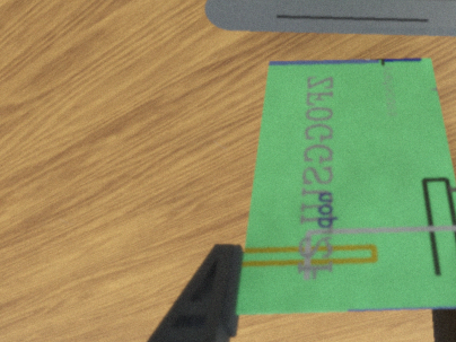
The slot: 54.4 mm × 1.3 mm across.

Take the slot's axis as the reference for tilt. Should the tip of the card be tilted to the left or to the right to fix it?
The tip should be tilted to the right.
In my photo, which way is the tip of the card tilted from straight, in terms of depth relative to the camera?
Away from the camera
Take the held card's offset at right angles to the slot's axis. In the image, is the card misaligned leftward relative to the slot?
Yes
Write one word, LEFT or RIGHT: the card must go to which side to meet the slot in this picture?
RIGHT
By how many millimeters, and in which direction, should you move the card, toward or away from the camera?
1 mm toward the camera
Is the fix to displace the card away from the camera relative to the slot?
No
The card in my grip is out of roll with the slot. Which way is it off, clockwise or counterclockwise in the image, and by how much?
Counterclockwise, by 1.9°.
